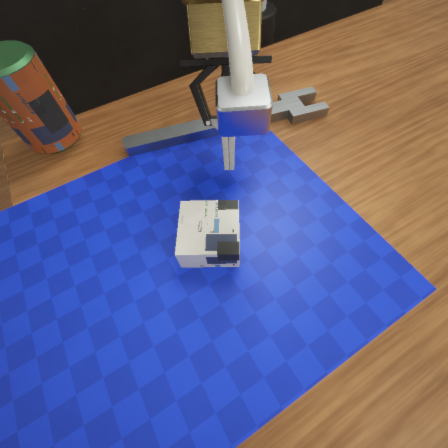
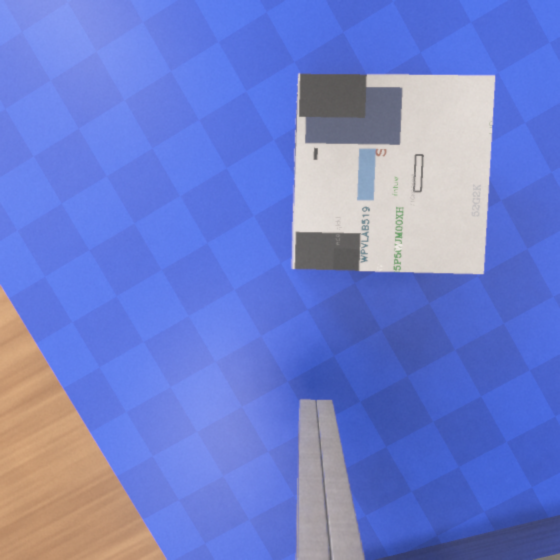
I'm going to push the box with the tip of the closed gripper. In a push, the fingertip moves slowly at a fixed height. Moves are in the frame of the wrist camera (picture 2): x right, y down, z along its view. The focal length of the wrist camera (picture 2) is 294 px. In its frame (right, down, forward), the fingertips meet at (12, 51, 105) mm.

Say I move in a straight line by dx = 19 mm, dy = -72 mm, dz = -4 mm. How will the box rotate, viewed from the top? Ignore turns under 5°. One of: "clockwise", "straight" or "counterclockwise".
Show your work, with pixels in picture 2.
The push goes from (314, 420) to (371, 217).
In picture 2, it goes mostly up.
The center of mass is at (376, 188). Projected to the push's height, it's at (381, 183).
The push's line passes through the center of mass.
Pushing up, through the center of mass, slides it with almost no turn.
Answer: straight
